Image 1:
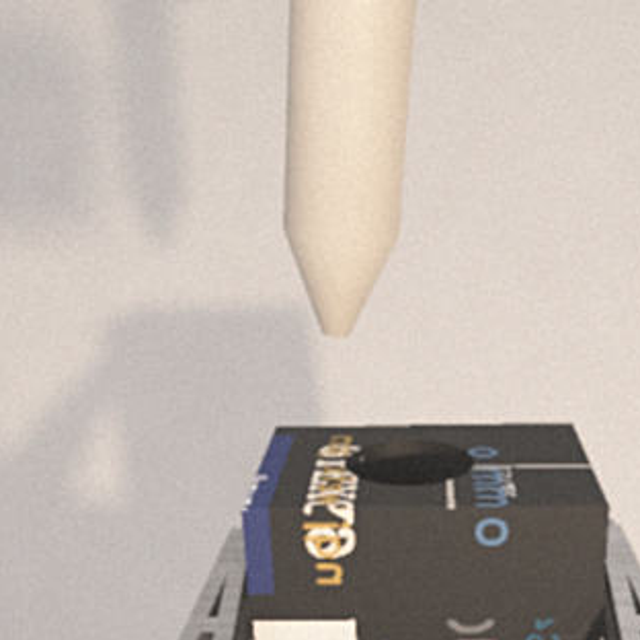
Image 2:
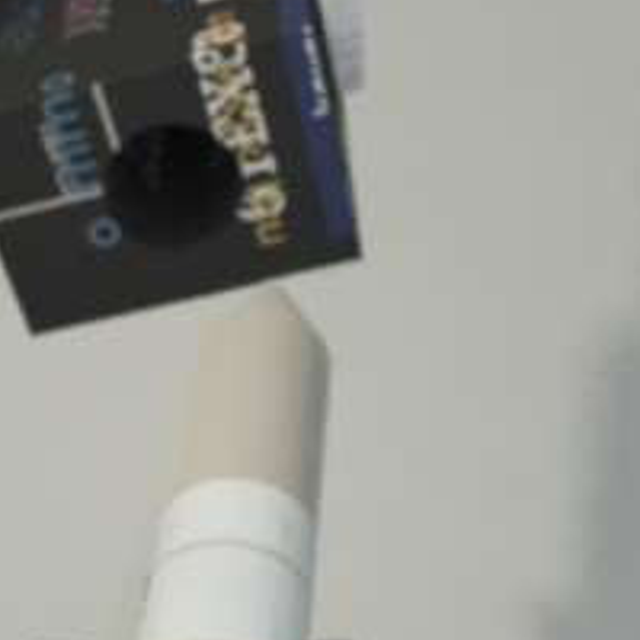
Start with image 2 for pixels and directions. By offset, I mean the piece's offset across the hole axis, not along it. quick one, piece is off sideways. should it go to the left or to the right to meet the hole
to the left
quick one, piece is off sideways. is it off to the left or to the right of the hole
to the right
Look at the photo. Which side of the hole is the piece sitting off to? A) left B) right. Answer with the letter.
B
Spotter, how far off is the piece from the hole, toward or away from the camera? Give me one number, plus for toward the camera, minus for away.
-6.6 mm
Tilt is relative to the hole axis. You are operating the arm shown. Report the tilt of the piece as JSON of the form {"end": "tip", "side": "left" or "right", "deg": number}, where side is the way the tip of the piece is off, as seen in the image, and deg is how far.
{"end": "tip", "side": "right", "deg": 6}
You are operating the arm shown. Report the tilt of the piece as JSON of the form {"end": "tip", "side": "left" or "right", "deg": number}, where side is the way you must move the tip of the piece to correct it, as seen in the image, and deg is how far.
{"end": "tip", "side": "left", "deg": 6}
